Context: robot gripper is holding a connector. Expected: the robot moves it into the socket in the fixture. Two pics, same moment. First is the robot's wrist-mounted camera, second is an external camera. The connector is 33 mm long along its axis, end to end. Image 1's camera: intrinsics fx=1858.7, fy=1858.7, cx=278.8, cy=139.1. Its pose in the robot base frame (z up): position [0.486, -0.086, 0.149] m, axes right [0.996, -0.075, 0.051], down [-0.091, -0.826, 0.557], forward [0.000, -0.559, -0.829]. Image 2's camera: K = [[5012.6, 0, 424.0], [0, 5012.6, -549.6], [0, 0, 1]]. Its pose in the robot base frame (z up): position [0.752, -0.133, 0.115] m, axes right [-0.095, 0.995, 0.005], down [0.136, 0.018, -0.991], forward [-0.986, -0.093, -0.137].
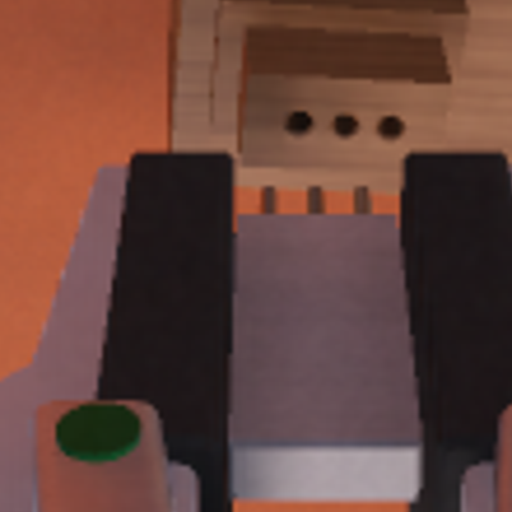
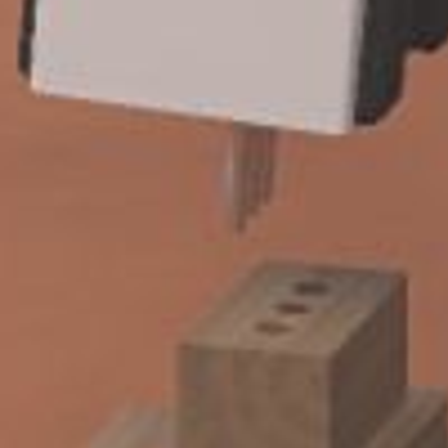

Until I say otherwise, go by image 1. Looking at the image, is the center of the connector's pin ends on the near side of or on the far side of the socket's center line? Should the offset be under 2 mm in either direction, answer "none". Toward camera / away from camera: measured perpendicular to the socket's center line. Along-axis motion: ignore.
far side
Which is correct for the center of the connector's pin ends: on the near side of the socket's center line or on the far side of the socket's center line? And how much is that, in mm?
far side, 2.9 mm
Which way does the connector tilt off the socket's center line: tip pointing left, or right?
right
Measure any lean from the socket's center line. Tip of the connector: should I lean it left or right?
Left.
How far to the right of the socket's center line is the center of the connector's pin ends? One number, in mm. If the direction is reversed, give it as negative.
-2.9
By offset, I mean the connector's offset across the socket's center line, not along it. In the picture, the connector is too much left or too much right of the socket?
Too much left
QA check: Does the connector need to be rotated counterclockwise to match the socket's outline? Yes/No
No
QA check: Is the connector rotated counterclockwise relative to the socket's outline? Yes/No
Yes
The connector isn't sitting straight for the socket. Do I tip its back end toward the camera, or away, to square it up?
Away
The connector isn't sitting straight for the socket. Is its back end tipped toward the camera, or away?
Toward
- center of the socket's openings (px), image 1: (344, 126)
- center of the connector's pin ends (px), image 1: (315, 193)
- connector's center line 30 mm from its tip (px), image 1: (323, 442)
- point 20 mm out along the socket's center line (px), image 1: (368, 289)
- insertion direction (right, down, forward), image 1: [-0.05, -0.56, 0.83]
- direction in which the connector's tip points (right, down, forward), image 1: [0.00, -0.48, 0.88]
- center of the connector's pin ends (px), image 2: (246, 214)
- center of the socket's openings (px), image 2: (295, 306)
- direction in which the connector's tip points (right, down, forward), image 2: [-0.10, 0.99, 0.10]
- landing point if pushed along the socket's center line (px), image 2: (246, 289)
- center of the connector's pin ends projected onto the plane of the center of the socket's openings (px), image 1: (311, 161)
